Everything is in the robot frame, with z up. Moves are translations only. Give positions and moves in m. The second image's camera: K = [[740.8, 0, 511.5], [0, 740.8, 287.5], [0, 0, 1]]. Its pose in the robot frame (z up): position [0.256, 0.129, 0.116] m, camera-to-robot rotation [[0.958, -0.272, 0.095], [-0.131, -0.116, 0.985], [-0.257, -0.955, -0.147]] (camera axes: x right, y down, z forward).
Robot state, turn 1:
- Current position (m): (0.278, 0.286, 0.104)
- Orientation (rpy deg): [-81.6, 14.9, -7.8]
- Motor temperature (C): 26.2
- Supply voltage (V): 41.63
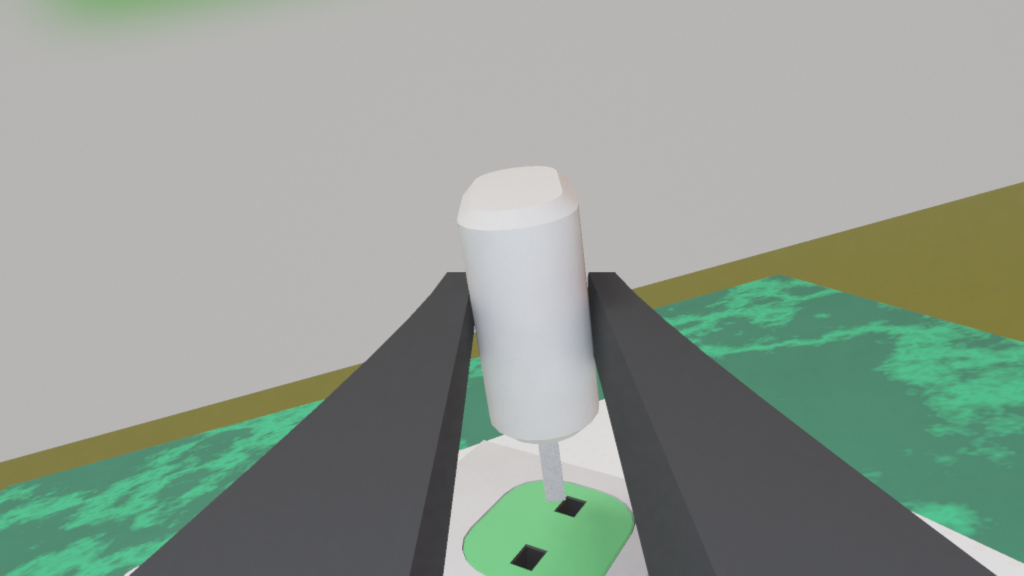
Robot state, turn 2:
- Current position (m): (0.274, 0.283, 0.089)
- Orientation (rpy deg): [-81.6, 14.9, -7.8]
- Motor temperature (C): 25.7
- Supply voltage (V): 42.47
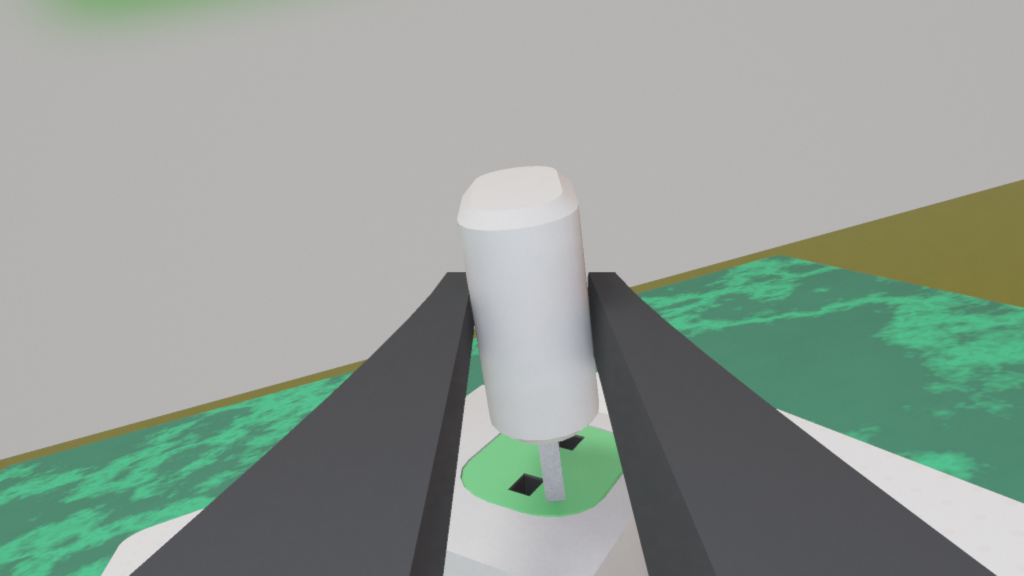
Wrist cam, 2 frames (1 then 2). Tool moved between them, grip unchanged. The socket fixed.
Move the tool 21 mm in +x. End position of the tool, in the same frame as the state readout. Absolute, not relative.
(0.295, 0.283, 0.089)
